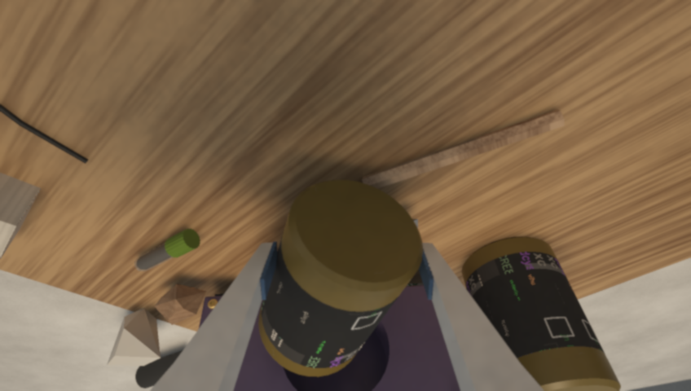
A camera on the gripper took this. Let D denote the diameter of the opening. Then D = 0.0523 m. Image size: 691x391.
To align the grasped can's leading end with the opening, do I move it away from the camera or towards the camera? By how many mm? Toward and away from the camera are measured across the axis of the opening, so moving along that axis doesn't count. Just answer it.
Towards, 9.0 mm
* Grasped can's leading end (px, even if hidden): (310, 324)
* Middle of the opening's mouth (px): (335, 346)
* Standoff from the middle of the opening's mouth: 8.1 mm
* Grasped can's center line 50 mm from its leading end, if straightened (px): (302, 266)
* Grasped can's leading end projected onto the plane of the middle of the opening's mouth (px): (312, 331)
